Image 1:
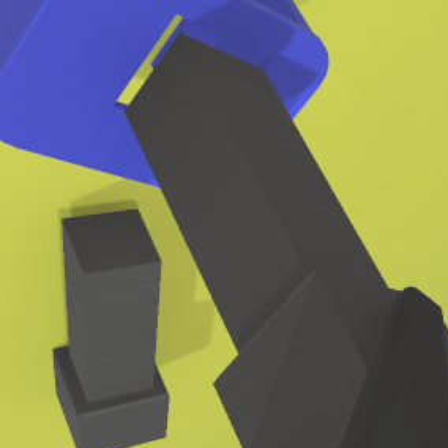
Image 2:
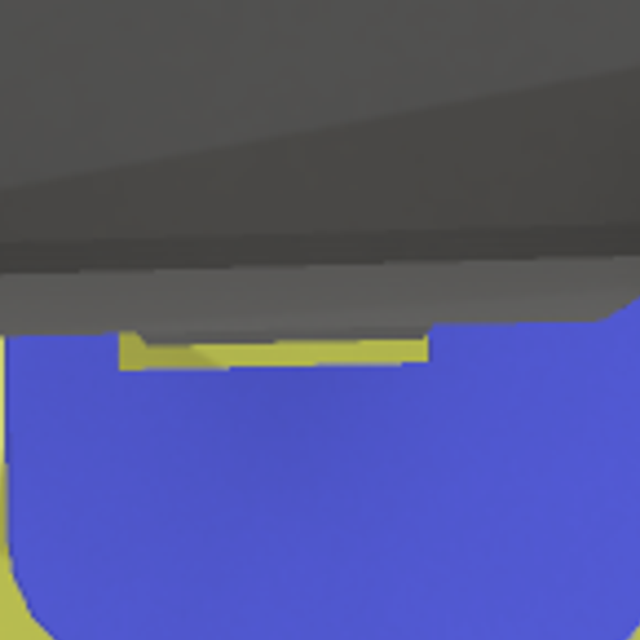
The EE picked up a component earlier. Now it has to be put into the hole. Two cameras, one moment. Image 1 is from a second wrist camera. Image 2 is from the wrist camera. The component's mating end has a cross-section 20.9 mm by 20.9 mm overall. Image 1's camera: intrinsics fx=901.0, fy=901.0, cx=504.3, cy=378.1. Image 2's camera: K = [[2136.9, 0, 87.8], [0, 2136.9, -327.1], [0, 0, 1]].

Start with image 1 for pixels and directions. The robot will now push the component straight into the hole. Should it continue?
Yes. It's lined up and straight, so push it straight in.
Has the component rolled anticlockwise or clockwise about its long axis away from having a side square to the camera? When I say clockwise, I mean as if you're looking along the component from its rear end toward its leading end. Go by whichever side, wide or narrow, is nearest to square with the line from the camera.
Anticlockwise
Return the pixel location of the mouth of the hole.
[195, 82]
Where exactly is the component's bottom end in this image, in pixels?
[195, 90]
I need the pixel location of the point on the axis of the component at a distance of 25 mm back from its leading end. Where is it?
[240, 175]
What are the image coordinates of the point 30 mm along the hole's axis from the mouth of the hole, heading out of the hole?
[248, 185]
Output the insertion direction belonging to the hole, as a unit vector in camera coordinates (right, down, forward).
[-0.48, -0.79, 0.38]
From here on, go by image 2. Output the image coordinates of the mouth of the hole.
[265, 206]
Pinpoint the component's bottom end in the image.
[277, 202]
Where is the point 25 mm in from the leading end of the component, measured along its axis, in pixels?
[274, 151]
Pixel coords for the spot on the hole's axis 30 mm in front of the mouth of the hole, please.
[260, 145]
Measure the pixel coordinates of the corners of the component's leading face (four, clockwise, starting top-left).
[139, 73], [403, 63], [423, 339], [147, 346]
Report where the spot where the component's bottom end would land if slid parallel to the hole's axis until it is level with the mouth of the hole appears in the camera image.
[277, 204]
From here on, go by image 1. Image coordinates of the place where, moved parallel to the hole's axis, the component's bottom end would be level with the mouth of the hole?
[193, 85]
